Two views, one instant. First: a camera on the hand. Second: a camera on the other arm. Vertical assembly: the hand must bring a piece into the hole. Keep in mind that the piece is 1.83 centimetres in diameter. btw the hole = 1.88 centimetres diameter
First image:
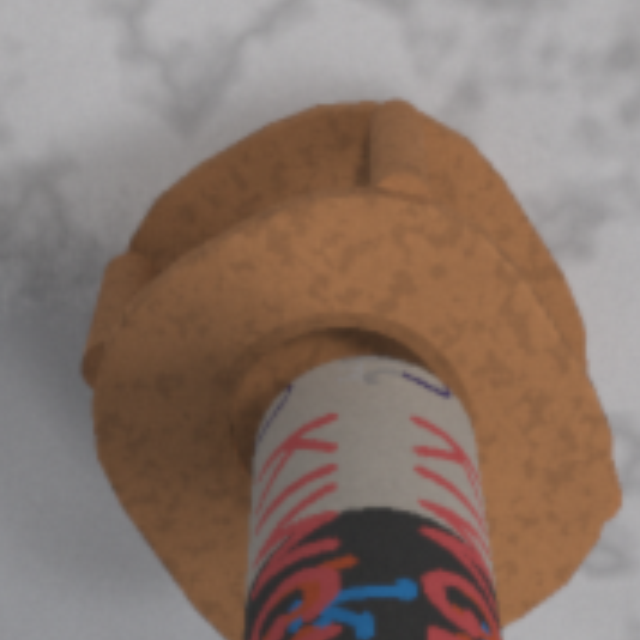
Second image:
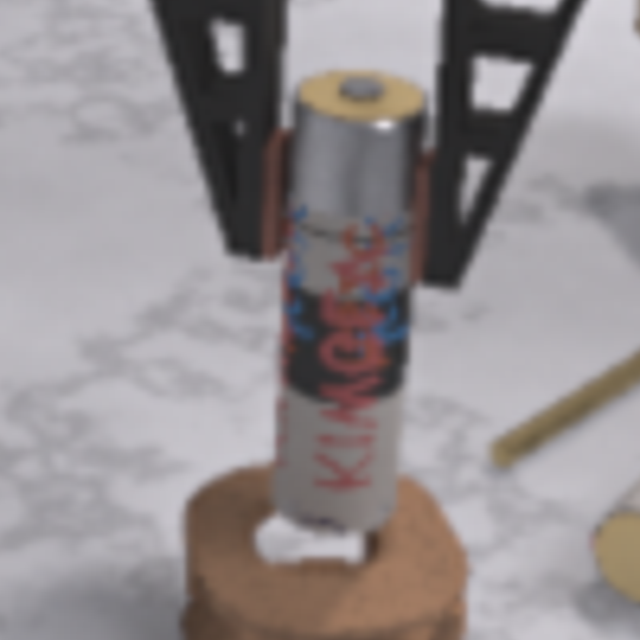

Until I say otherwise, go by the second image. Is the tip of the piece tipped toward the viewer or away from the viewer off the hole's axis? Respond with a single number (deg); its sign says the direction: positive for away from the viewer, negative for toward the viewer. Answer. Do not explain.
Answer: 0
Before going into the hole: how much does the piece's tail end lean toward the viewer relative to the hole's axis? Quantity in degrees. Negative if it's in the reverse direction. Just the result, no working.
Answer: 0
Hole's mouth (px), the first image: (340, 434)
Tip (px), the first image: (365, 454)
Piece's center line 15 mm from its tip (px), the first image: (369, 561)
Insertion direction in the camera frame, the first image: [-0.05, -0.23, 0.97]
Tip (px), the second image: (334, 502)
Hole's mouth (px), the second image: (317, 531)
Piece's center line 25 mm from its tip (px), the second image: (343, 355)
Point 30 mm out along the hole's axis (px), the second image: (326, 356)
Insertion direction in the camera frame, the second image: [-0.09, 0.87, 0.48]
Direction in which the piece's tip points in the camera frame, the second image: [-0.10, 0.87, 0.48]
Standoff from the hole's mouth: 5.1 mm
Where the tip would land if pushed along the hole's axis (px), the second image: (332, 530)
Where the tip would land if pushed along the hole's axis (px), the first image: (364, 423)
